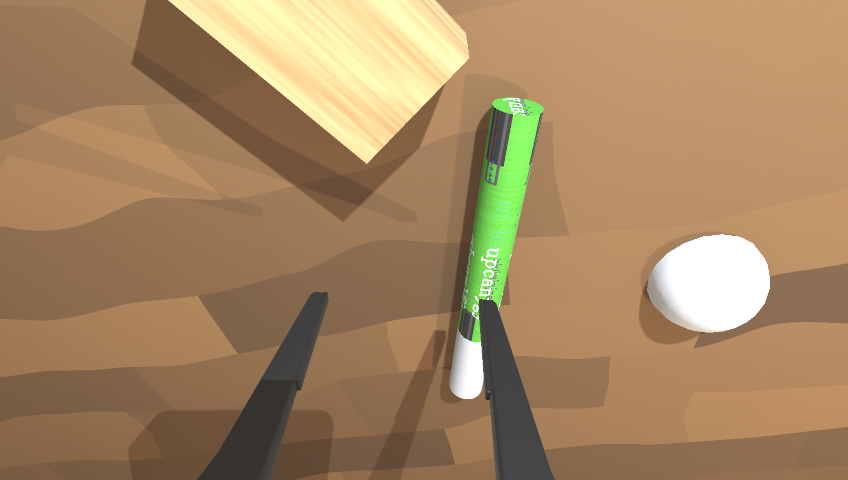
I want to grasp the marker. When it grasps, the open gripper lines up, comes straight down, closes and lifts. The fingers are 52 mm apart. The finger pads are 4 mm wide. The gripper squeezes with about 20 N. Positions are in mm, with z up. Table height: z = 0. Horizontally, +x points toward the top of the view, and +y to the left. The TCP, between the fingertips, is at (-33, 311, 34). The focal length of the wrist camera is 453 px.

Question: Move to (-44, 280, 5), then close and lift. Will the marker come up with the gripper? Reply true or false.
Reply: true
